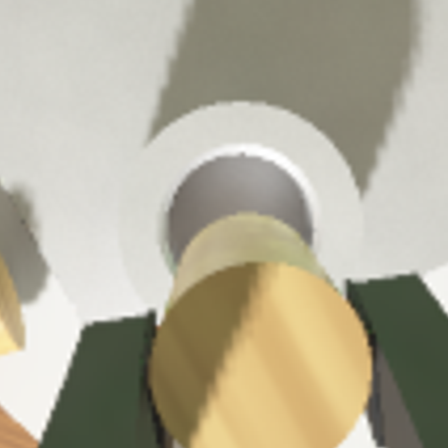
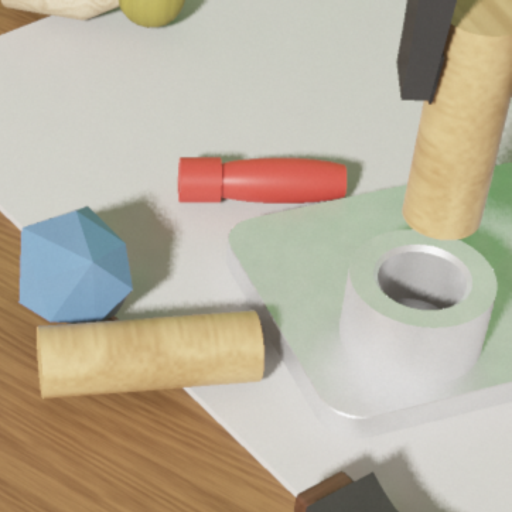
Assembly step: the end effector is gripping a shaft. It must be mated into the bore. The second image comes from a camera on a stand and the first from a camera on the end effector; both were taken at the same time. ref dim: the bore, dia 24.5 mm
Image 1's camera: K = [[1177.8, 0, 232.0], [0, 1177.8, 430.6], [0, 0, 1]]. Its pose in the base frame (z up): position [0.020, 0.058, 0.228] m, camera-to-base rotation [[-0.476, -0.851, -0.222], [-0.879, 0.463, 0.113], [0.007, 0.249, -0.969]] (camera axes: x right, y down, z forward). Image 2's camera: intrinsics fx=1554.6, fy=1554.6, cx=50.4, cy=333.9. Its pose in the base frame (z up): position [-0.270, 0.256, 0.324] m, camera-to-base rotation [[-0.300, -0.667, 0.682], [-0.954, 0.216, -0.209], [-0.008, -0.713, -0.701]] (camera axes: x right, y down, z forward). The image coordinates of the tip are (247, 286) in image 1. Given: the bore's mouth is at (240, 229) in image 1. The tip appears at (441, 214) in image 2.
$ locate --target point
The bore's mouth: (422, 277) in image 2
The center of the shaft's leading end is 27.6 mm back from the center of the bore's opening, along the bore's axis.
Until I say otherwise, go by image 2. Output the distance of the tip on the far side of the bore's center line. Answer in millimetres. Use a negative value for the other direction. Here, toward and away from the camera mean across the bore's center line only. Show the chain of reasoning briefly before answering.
Tip at (441, 214), bore at (422, 277)
Gap along the axis ≈ 27.6 mm
Pushed straight in, it lands at (424, 291)
Its miss has a component of 13.5 px nearer to the camera
Scale that way ≈ 2.4 px/mm
Offset = 13.5 / 2.4 = 5.6 mm
Answer: -5.6
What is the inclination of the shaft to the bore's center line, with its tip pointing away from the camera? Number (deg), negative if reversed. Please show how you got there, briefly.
If it were straight, the shaft would be seen about 51° from end-on
It's seen about 51° from end-on
Its back end leans 51 - 51 = 0°
Answer: 0
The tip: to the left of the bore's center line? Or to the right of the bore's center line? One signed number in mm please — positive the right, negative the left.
1.4
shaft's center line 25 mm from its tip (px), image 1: (251, 312)
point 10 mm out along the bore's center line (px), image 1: (241, 234)
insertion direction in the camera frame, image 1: [-0.01, -0.25, 0.97]
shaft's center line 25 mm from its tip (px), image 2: (458, 138)
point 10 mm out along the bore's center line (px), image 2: (428, 250)
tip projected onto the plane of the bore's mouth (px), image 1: (244, 264)
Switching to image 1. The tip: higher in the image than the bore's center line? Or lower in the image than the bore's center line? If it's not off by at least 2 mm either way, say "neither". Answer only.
lower
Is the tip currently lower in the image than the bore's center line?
yes
